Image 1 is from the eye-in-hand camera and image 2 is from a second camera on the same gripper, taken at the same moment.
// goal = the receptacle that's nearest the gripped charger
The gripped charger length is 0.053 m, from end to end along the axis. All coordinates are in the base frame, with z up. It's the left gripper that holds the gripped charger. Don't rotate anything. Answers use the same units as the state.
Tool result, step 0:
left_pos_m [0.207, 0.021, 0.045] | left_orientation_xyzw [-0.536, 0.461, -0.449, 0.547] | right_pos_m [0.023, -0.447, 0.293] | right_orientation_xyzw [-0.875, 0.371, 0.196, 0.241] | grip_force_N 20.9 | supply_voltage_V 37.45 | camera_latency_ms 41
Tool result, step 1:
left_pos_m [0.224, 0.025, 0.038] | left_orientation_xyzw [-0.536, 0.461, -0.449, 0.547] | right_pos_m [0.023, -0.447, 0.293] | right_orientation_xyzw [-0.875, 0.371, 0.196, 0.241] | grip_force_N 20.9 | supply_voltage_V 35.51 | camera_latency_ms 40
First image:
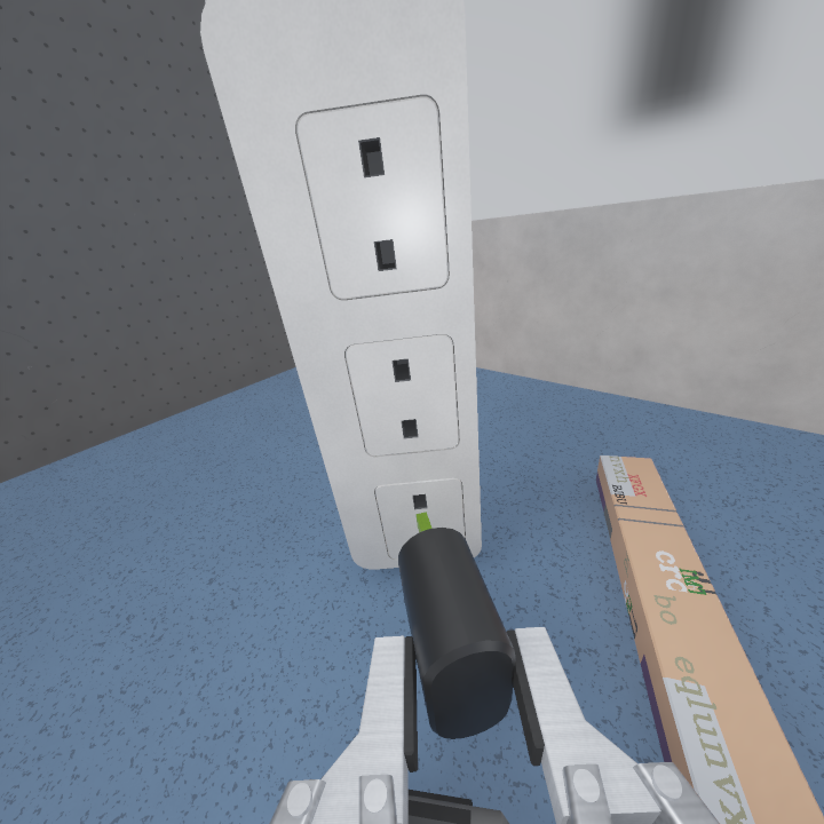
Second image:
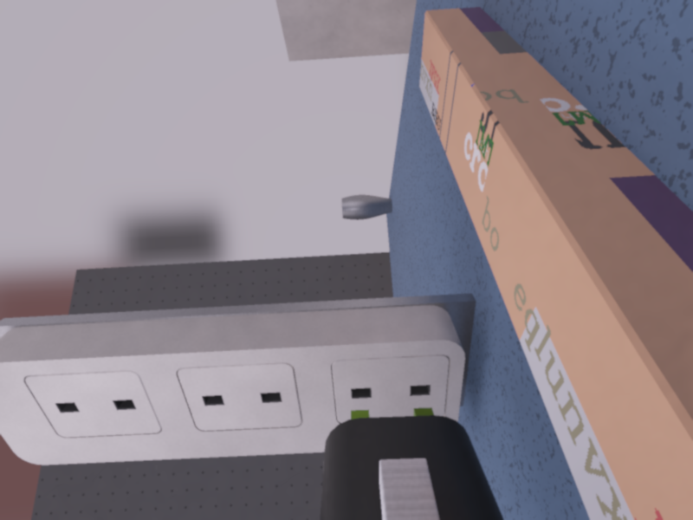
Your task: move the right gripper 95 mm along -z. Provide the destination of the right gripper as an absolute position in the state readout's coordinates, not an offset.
[0.023, -0.447, 0.198]
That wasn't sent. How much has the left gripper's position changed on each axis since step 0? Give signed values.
[0.017, 0.004, -0.007]
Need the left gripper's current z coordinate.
0.038 m
